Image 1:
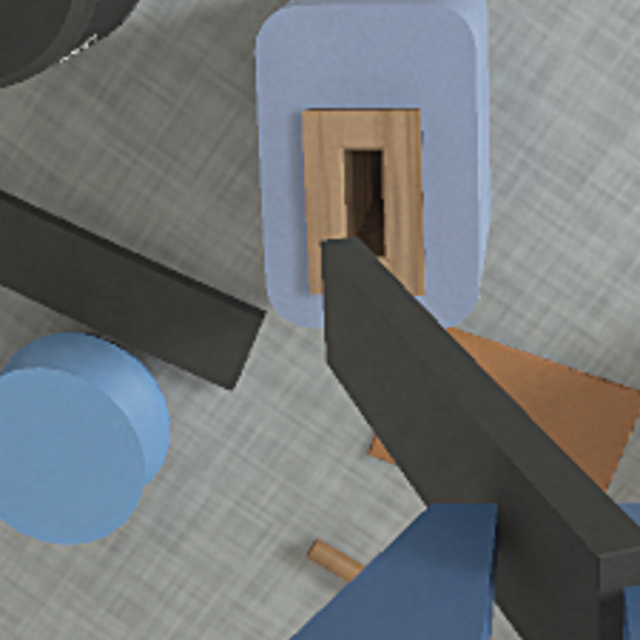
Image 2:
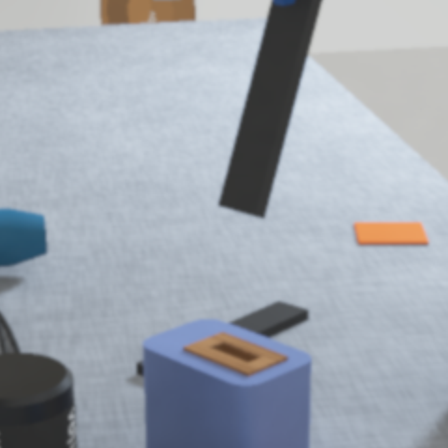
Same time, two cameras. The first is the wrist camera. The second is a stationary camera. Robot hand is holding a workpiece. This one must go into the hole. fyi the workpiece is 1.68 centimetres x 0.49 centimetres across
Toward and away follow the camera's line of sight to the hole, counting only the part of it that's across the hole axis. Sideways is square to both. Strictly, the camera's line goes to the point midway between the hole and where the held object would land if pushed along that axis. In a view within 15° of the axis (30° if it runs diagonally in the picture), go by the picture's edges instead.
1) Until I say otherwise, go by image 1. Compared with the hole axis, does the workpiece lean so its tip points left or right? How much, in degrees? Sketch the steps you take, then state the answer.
Tip at [340, 299]
50 mm back along its center line: [460, 447]
If it were straight, that would be at [273, 457]
The difference has a component of 166.4 px right
At about 10.02 px/mm, that's 166.4 / 10.02 = 16.6 mm
Its tail end leans asin(16.6 / 50) = 19° that way, so its tip points left
=> 19 degrees left
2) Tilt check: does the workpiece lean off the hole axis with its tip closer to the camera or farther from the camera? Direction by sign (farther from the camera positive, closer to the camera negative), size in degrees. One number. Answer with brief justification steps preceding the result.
Tip at [340, 299]
50 mm back along its center line: [460, 447]
If it were straight, that would be at [273, 457]
The difference has a component of 69.5 px closer to the camera
At about 8.98 px/mm, that's 69.5 / 8.98 = 7.7 mm
Its tail end leans asin(7.7 / 50) = 9° that way, so its tip points farther from the camera
=> +9
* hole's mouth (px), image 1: [363, 204]
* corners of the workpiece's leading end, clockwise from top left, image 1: [320, 239], [356, 236], [361, 357], [325, 362]
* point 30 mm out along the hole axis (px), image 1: [338, 259]
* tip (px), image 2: [240, 212]
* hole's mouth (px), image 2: [235, 351]
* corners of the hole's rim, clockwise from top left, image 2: [209, 346], [222, 341], [261, 356], [248, 361]
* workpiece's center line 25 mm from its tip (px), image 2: [260, 136]
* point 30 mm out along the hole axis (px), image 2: [234, 267]
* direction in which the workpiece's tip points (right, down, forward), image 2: [-0.25, 0.96, 0.12]
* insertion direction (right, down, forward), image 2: [0.03, 0.93, 0.37]
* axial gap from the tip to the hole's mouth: 48.0 mm
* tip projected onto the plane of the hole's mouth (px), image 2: [241, 349]
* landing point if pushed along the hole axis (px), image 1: [381, 204]
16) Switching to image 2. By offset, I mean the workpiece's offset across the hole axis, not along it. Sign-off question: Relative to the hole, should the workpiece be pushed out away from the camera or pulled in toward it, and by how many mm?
In toward the camera, 2.0 mm
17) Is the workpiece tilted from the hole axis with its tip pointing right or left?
left
